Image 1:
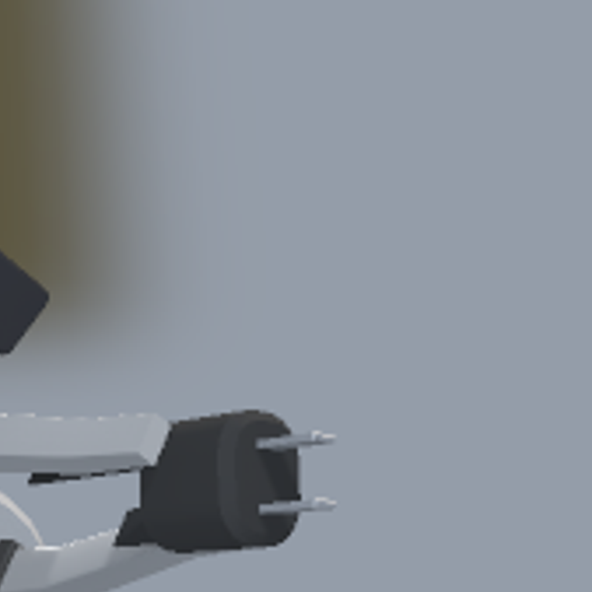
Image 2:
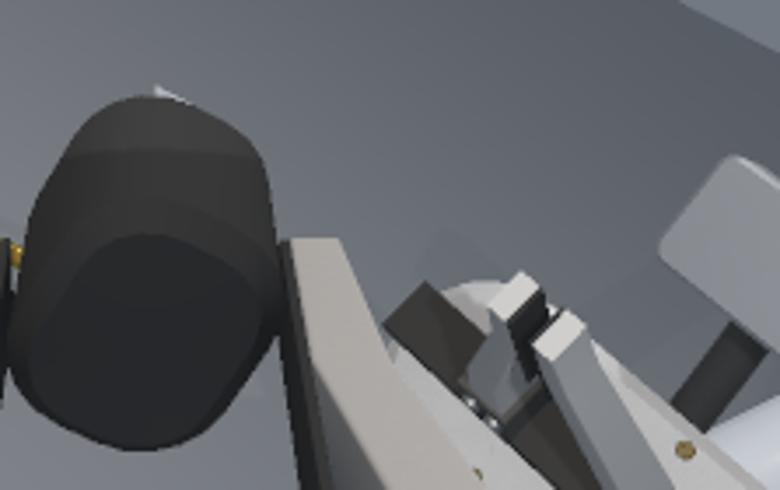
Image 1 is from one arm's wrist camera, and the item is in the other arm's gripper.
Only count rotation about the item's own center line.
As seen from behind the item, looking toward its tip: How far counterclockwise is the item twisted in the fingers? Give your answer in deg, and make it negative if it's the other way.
-29
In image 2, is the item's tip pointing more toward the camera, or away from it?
Away
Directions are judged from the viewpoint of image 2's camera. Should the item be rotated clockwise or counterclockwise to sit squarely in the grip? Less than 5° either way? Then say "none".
Counterclockwise
